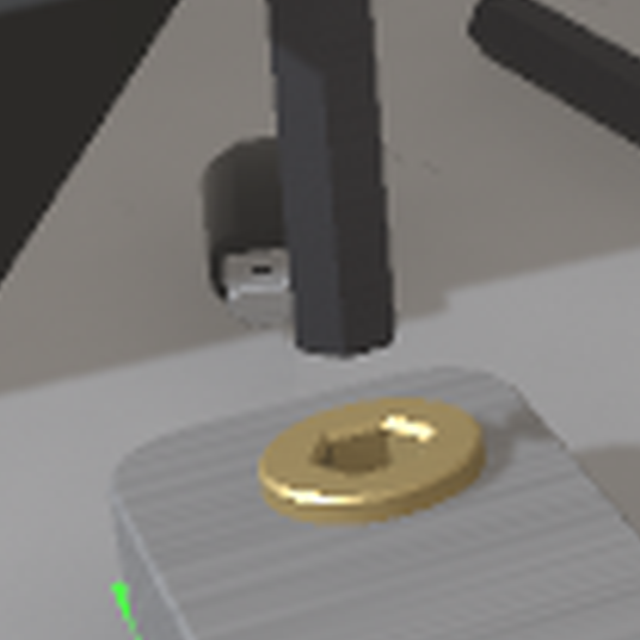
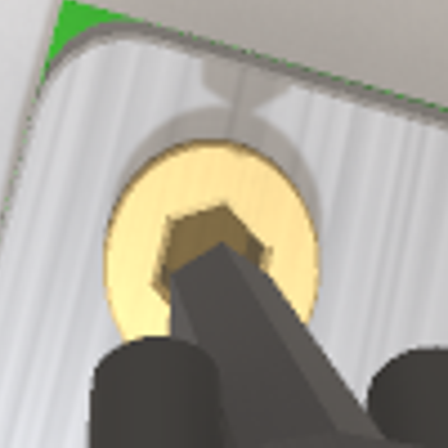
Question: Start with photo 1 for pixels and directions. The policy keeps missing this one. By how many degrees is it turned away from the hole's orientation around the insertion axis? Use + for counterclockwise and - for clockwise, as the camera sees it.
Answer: 13°
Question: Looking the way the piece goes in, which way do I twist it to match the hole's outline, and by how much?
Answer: Clockwise, 13°
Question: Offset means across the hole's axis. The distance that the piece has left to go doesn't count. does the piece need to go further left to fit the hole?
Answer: no
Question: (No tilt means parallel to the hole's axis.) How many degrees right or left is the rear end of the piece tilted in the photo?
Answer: 3° right.
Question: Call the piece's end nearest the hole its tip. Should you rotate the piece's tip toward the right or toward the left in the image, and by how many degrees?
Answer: Toward the right, 3°
